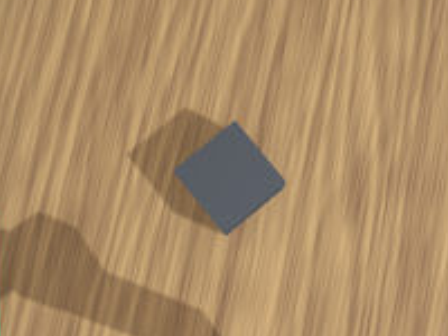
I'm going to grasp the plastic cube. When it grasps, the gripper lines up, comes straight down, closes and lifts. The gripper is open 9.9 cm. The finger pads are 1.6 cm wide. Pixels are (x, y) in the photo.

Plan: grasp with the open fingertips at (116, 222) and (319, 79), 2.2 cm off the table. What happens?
It's held firmly, and lifts cleanly.
